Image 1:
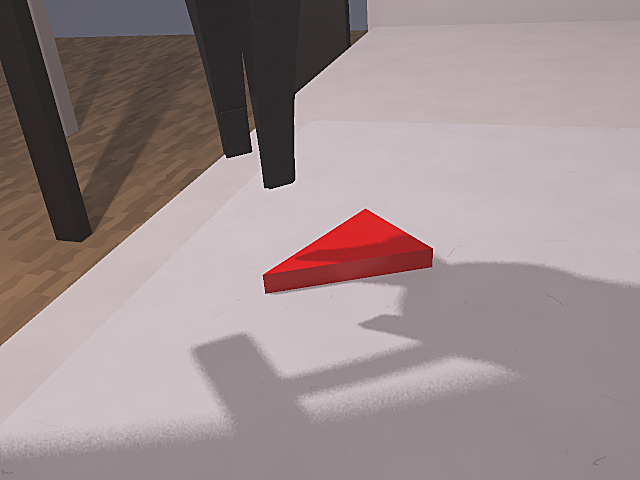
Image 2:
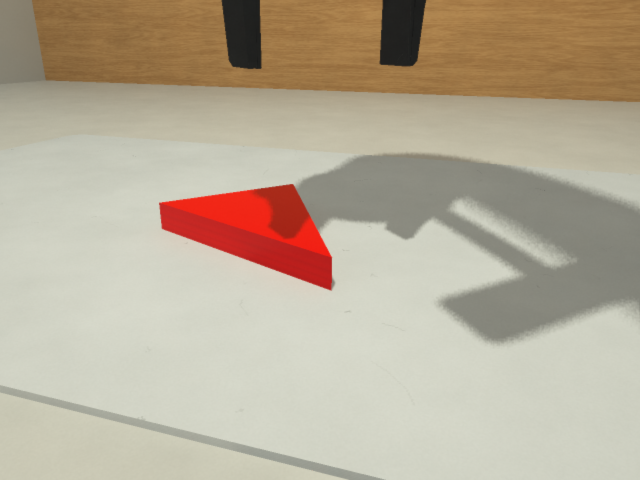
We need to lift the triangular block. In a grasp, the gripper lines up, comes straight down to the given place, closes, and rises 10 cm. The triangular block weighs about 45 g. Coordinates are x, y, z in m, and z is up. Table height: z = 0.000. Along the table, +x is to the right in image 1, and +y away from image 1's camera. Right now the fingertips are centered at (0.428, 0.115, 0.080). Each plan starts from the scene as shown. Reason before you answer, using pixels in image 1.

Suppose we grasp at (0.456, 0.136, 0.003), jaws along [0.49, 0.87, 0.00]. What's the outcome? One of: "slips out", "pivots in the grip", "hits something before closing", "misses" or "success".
Open fingertips: (297, 285) and (338, 246)
Their height above the table: 0.003 m
Way in: a finger hits the triangular block at (330, 231).
Answer: hits something before closing

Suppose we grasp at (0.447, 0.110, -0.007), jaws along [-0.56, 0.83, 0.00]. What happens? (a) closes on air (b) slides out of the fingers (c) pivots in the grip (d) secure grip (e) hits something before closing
Open fingertips: (281, 284) and (329, 322)
Their height above the table: -0.007 m
Way in: a finger hits the table at (269, 280).
Answer: e
